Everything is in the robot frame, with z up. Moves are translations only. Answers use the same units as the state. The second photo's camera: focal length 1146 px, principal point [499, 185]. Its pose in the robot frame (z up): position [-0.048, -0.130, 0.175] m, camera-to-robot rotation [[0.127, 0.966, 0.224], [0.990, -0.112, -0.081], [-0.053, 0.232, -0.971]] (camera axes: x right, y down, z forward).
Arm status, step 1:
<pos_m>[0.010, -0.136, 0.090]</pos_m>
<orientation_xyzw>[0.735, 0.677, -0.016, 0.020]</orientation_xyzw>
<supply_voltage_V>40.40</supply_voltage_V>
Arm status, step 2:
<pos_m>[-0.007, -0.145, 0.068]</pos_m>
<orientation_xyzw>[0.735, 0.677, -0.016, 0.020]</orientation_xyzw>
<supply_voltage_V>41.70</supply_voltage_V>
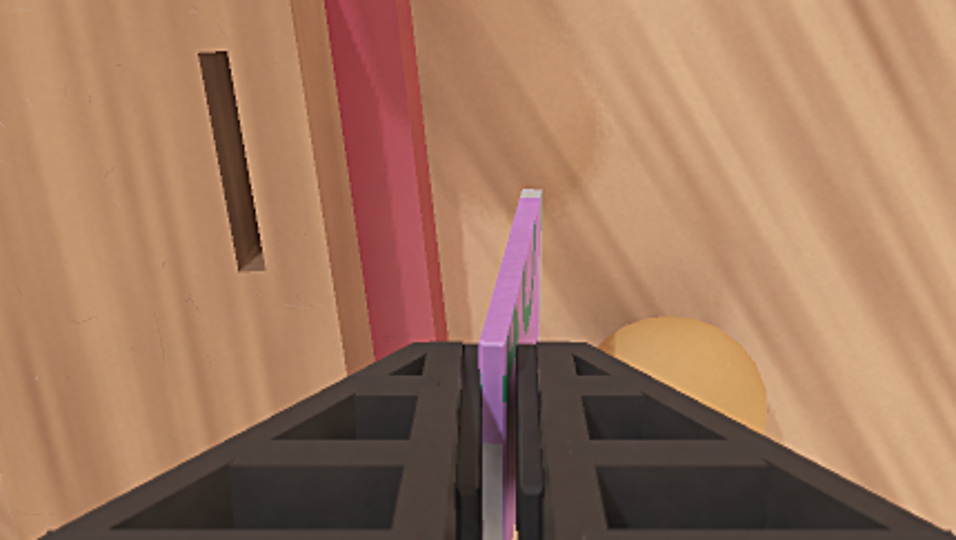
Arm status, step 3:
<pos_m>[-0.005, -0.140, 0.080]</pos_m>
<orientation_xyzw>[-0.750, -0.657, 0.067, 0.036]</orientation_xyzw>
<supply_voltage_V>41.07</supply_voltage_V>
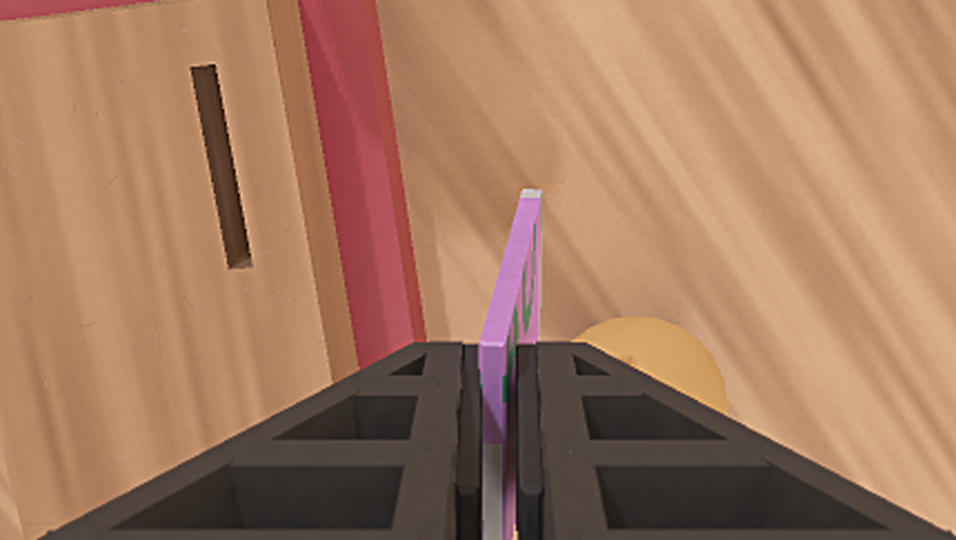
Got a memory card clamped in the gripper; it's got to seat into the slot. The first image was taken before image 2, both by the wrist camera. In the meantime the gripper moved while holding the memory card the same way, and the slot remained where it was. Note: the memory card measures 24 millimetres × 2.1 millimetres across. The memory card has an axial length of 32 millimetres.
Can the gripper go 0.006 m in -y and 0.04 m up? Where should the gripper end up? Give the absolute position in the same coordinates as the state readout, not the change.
[-0.005, -0.146, 0.120]
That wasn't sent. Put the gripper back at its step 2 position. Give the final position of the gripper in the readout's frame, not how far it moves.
[-0.007, -0.145, 0.068]
